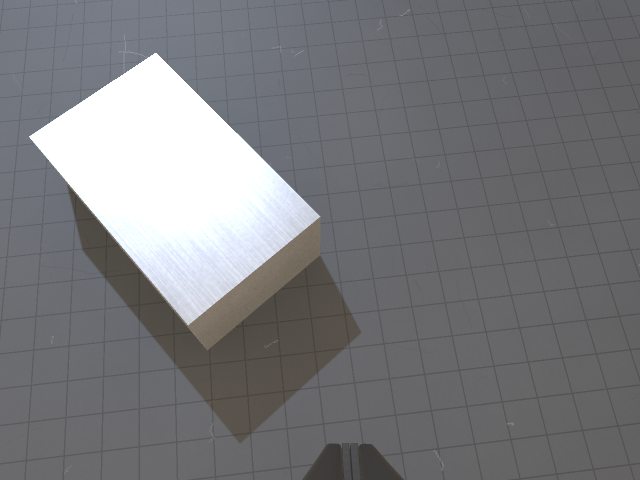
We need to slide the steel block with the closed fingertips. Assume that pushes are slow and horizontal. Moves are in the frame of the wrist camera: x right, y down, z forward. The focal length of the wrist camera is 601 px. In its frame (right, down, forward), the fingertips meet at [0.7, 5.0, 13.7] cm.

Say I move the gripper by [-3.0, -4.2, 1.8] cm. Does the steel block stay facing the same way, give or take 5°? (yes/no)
yes
